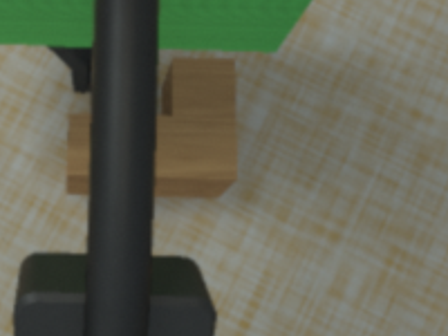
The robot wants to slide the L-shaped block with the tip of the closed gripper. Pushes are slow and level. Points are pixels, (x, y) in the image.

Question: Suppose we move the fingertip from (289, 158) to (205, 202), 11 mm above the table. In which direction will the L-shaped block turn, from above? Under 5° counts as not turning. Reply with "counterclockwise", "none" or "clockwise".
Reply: clockwise
